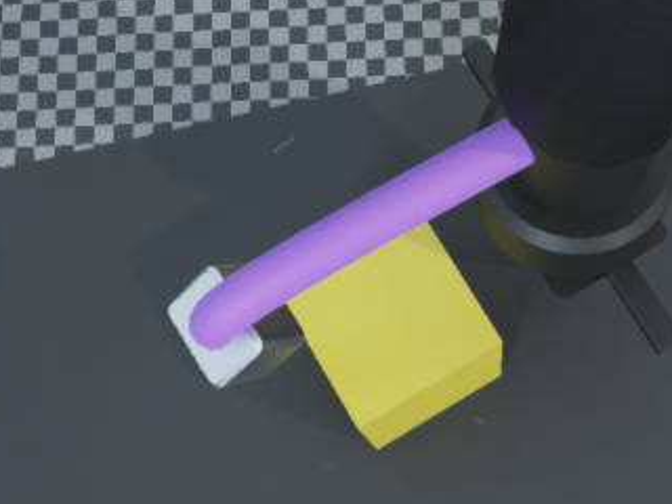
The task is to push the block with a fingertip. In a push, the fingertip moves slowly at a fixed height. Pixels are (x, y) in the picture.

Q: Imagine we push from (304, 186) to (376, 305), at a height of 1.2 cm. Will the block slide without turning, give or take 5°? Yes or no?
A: Yes
